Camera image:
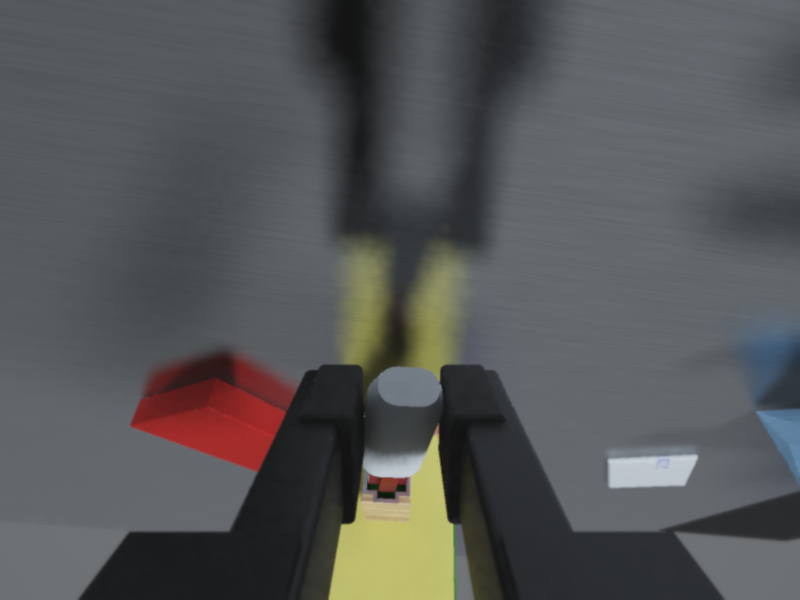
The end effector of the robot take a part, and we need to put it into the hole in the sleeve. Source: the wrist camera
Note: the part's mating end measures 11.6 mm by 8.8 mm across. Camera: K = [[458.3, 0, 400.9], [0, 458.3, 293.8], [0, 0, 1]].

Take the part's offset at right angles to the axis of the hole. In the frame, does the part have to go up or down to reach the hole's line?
It has to go down in the frame.

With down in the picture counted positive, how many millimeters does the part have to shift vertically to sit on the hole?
1.2 mm

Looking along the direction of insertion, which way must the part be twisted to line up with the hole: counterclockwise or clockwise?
clockwise

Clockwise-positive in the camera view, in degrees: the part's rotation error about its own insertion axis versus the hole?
-3°

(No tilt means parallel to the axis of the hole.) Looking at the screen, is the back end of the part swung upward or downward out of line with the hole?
upward

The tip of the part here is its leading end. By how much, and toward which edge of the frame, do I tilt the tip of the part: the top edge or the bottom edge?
3° toward the top edge

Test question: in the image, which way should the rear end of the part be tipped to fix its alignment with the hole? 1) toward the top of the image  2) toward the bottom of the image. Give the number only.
2

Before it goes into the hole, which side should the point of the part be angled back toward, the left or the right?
It should be angled back toward the right.

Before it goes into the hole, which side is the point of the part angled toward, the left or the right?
It's angled toward the left.
